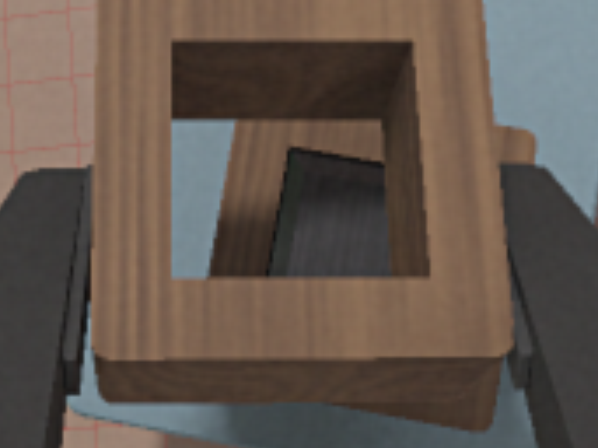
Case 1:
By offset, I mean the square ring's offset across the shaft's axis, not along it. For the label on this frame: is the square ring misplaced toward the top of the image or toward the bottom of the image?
Top

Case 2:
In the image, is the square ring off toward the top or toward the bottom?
Top

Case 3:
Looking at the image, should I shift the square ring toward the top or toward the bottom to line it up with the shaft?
Shift it toward the bottom of the image.

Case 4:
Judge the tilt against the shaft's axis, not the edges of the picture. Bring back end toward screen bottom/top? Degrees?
Toward screen bottom, 17°

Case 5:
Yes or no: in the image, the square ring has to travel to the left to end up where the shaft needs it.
No

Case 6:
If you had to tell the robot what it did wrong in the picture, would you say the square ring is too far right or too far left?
I'd say it's too far left.

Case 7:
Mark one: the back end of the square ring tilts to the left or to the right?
right

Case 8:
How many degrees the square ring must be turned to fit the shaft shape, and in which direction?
11° clockwise
